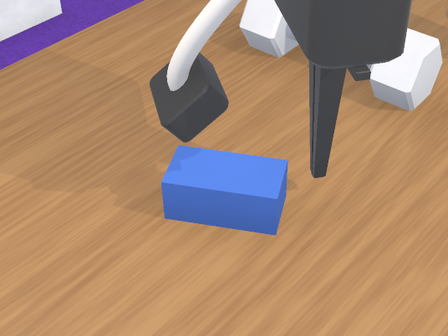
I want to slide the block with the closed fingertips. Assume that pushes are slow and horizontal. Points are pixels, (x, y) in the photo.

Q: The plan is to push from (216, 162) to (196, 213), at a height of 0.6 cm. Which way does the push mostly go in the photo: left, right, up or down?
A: down

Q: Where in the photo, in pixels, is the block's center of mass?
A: (226, 189)

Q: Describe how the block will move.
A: It slides, and turns counterclockwise by about 50° (seen from above).
